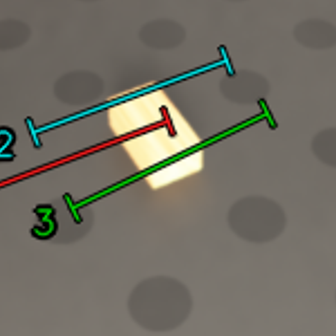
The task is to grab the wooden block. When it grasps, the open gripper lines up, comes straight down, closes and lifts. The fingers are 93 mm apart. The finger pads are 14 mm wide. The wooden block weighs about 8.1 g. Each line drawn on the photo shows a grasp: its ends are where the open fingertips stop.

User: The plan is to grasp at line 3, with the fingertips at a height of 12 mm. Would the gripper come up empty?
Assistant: No
